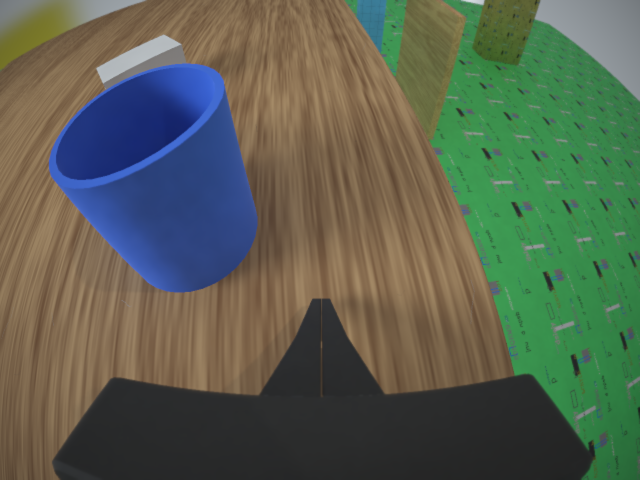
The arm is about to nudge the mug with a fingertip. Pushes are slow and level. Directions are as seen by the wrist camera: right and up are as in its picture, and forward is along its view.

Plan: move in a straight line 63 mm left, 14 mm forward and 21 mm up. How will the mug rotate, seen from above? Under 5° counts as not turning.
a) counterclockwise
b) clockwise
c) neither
b

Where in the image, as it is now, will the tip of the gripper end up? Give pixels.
(191, 250)

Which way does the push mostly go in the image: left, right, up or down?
left

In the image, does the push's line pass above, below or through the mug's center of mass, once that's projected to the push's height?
Below it

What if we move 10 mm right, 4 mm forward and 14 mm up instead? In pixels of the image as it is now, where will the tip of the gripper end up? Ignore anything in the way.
(343, 267)

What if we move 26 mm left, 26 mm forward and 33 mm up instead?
(269, 225)

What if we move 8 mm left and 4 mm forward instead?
(302, 300)
